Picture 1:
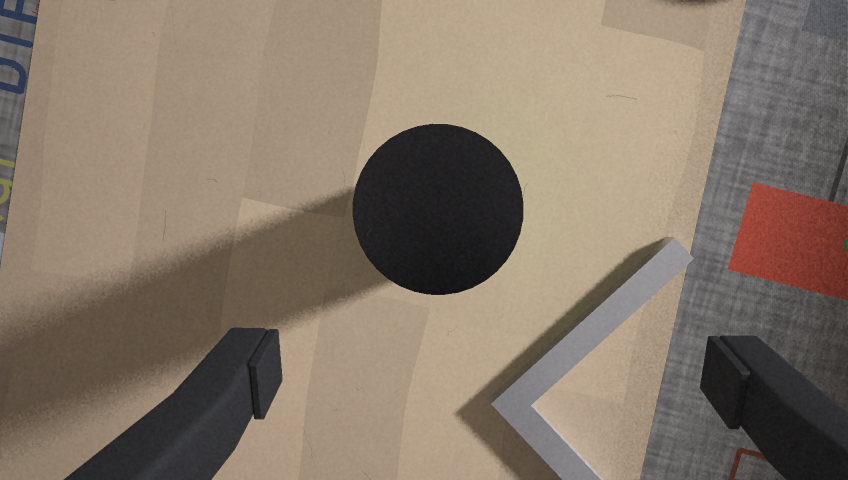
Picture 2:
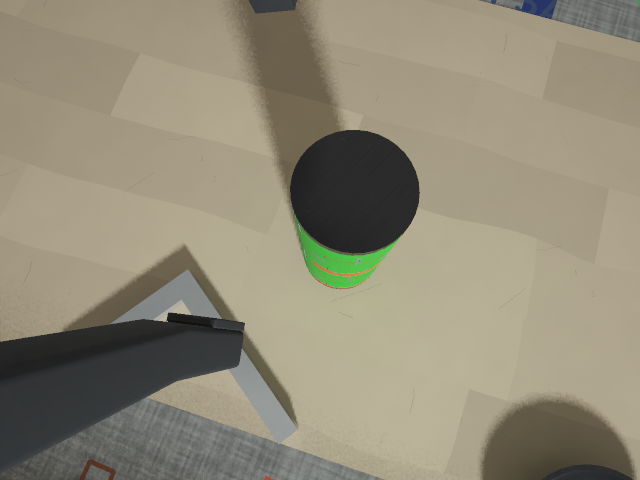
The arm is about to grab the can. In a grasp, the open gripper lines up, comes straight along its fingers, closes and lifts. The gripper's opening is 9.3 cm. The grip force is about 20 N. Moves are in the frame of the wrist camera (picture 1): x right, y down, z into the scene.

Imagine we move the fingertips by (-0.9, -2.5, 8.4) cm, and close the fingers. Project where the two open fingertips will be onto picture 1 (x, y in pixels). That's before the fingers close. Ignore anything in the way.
(309, 242) and (569, 245)

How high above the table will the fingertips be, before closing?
10.5 cm

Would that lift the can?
Yes

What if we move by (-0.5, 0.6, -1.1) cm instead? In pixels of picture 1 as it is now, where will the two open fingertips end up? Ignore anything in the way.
(244, 393) and (701, 402)
